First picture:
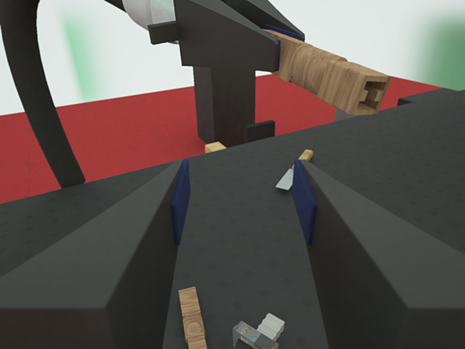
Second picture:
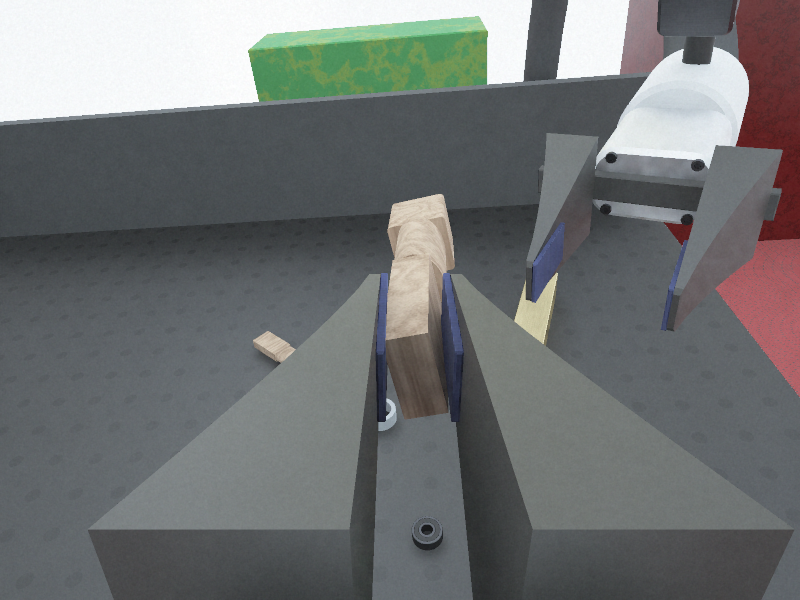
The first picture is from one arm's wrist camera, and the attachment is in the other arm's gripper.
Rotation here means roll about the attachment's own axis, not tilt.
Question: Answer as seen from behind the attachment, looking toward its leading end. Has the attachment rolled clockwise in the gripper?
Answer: no
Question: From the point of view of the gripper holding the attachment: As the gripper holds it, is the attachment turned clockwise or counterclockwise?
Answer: counterclockwise
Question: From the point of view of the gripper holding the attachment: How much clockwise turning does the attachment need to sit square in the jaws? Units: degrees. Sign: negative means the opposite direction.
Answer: 13.7
